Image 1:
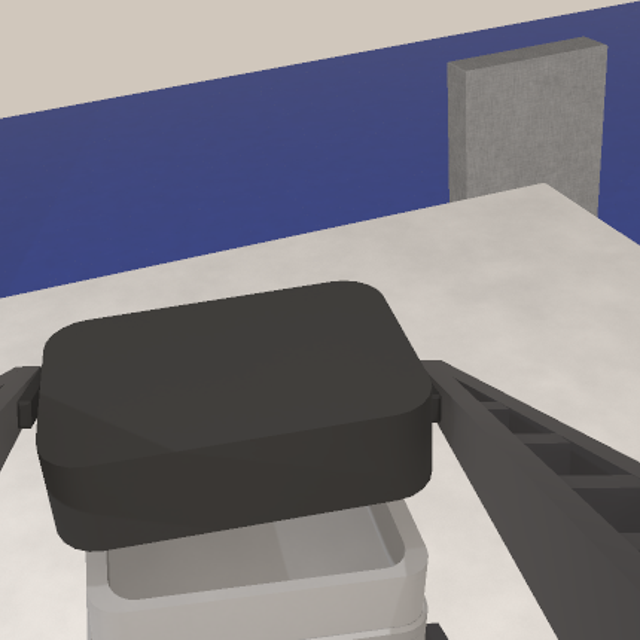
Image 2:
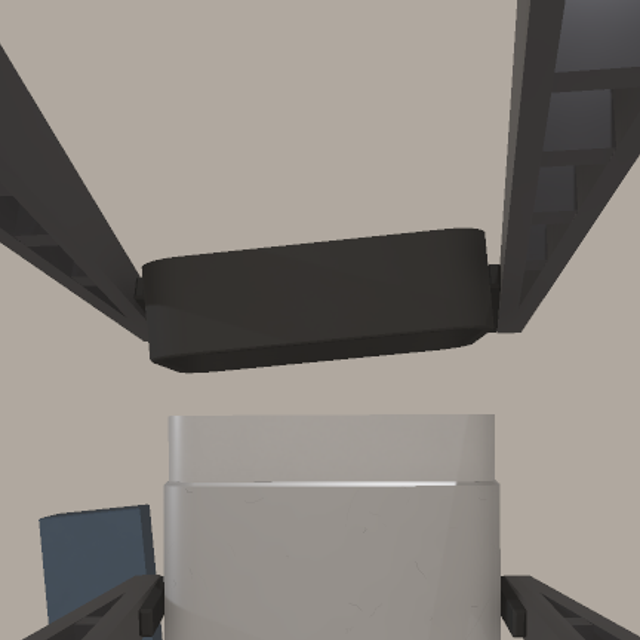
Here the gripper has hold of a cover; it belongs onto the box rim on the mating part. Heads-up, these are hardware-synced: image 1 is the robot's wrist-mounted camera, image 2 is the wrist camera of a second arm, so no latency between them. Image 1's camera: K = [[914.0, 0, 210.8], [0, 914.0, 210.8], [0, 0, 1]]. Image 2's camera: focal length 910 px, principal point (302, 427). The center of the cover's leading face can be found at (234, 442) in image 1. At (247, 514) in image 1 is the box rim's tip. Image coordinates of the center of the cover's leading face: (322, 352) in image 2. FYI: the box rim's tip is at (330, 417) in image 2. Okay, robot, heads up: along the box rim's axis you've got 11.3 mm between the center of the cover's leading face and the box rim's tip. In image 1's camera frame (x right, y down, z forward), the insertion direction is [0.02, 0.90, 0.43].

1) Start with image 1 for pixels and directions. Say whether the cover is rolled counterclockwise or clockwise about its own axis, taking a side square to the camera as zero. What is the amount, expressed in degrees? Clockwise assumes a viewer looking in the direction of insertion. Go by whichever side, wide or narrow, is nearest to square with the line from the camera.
Counterclockwise, 3 degrees
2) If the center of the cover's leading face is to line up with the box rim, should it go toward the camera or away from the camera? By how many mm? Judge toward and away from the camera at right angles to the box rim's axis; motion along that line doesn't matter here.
Toward, 4 mm
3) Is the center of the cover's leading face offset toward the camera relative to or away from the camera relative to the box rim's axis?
Away
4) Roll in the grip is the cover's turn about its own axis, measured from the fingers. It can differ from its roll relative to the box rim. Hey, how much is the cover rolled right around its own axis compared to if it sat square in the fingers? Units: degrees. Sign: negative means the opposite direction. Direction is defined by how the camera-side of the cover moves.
+7
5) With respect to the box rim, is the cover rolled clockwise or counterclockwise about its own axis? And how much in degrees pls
Clockwise, 1 degree
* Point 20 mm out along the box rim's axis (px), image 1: (246, 413)
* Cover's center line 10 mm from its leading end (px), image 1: (228, 391)
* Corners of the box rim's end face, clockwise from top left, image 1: (84, 464), (373, 433), (437, 572), (86, 617)
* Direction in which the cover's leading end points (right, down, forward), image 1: [0.11, 0.89, 0.43]
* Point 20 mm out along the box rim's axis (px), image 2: (329, 299)
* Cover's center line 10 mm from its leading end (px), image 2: (317, 295)
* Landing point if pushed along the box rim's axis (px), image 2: (323, 417)
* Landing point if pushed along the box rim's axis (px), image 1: (235, 497)
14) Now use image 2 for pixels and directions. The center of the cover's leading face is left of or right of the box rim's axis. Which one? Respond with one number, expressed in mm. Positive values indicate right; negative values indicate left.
-1
